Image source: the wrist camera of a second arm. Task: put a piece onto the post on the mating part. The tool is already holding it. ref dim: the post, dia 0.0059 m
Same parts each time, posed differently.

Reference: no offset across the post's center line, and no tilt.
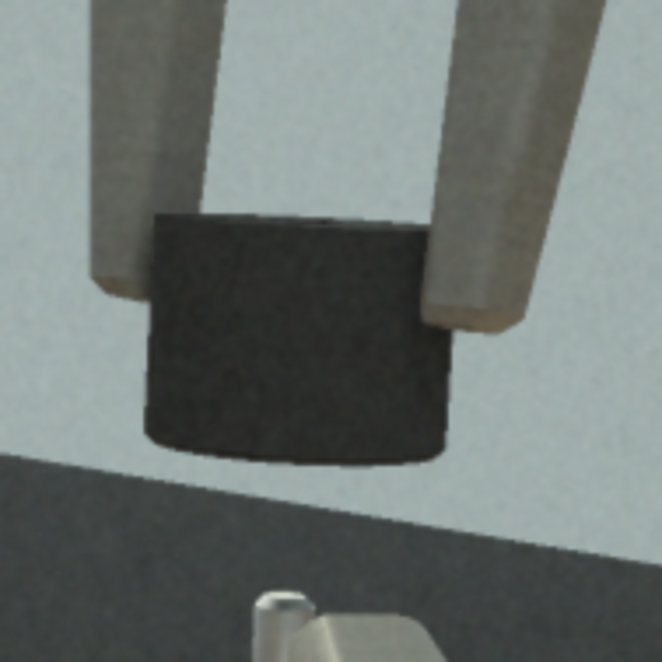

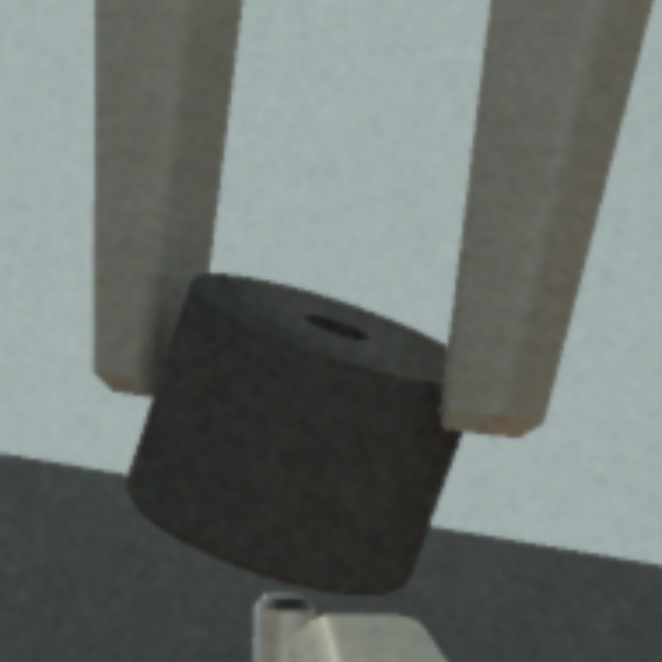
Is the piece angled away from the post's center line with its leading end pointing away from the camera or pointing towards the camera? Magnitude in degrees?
Away, 7.0 degrees
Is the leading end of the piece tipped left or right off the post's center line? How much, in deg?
Left, 15.3 degrees
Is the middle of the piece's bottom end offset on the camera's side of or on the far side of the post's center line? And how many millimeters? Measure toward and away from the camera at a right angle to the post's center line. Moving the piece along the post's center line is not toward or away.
Far side, 1 mm
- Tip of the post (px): (285, 595)
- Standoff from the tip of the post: 6 mm

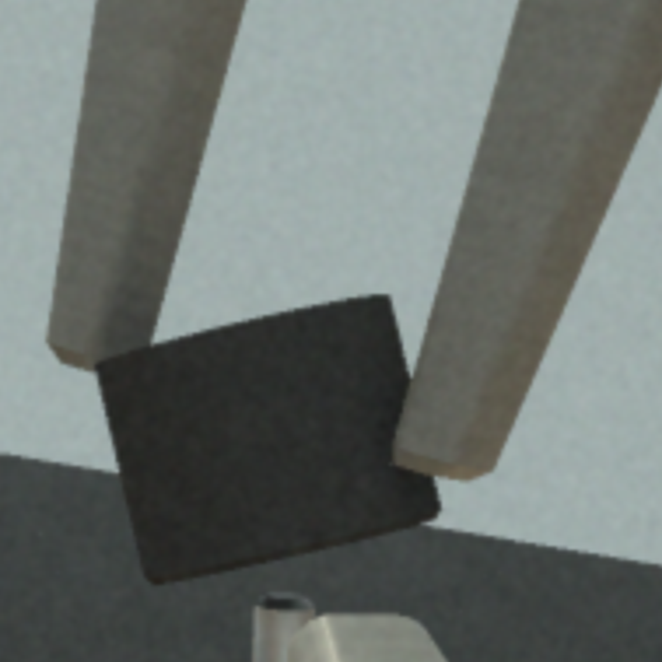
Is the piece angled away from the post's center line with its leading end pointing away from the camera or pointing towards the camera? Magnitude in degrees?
Towards, 7.4 degrees
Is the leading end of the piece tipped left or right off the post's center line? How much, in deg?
Right, 16.6 degrees
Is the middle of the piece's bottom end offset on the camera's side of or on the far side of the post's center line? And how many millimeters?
Camera's side, 4 mm
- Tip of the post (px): (285, 595)
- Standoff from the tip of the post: 5 mm

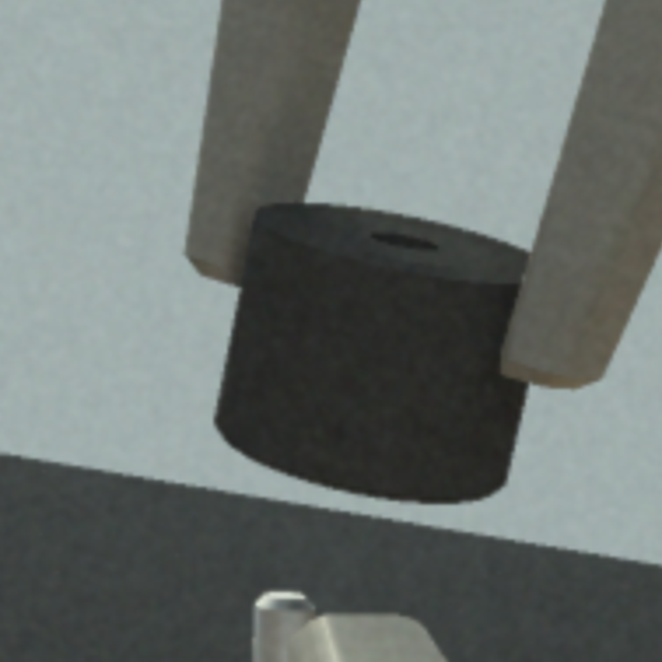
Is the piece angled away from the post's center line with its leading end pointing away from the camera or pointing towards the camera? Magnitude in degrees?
Away, 8.4 degrees
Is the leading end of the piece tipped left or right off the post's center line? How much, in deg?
Left, 8.4 degrees
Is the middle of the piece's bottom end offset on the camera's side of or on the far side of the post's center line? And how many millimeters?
Far side, 5 mm
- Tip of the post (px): (285, 595)
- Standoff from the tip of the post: 14 mm

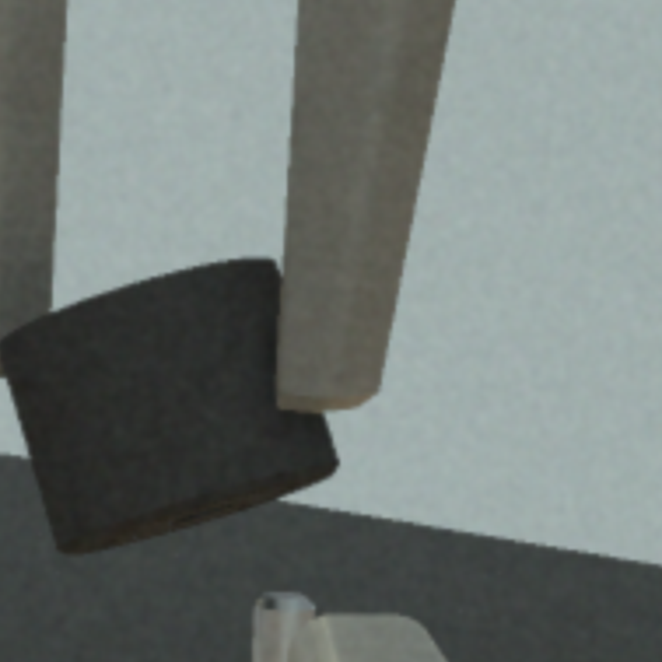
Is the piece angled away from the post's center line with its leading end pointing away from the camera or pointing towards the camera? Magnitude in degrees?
Towards, 12.1 degrees
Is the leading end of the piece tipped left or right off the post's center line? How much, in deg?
Right, 20.1 degrees
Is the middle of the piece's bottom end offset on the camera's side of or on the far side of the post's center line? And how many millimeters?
Far side, 4 mm
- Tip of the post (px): (285, 595)
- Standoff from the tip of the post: 7 mm
